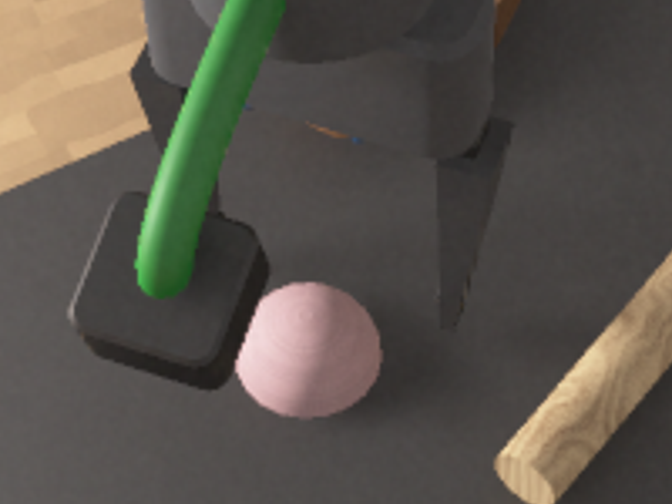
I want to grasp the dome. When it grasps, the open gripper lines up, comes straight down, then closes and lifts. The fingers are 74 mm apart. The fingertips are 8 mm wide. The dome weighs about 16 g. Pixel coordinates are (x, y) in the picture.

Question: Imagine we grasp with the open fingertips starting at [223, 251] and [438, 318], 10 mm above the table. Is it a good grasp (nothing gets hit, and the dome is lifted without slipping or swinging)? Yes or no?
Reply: No
